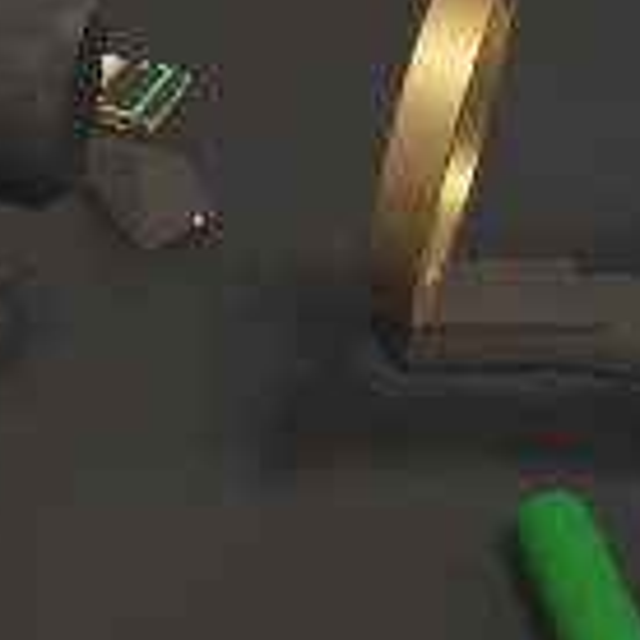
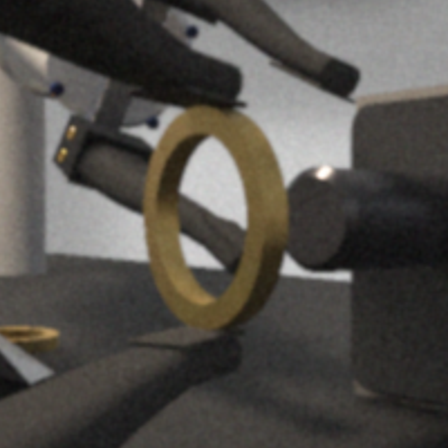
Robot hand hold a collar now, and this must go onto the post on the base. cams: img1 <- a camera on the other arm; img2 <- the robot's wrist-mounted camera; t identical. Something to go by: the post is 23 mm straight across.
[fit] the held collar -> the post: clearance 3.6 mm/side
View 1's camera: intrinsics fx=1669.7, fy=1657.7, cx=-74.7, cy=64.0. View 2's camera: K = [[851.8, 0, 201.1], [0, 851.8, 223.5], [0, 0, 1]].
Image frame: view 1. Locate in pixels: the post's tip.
[82, 102]
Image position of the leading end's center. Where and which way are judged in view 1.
[418, 121]
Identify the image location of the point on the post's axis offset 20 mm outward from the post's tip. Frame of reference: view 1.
[282, 138]
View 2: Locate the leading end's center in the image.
[221, 217]
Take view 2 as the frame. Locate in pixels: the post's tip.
[310, 220]
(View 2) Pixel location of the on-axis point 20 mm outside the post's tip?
[242, 220]
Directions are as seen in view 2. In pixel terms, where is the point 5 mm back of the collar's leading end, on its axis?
[198, 218]
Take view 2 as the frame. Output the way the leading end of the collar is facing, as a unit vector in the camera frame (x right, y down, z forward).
[0.84, -0.03, 0.54]
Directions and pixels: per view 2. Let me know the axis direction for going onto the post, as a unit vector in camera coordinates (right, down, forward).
[0.76, 0.00, 0.65]
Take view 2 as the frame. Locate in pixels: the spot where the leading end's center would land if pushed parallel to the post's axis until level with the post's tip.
[337, 217]
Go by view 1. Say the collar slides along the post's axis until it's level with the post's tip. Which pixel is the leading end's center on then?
[100, 67]
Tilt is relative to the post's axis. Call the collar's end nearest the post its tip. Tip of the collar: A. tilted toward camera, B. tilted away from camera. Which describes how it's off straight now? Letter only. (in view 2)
A
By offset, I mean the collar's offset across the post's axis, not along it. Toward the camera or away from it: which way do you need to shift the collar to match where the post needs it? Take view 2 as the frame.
Away
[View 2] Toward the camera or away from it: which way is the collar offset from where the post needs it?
Toward
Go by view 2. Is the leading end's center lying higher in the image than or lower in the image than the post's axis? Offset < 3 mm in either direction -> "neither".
neither
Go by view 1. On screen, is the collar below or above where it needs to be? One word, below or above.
above
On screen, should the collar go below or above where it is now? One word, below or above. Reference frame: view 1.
below
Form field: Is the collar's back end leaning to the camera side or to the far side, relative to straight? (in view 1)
The back end leans 6.4° to the camera side.
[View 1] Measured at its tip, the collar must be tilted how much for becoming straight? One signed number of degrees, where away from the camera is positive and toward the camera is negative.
-6.4°
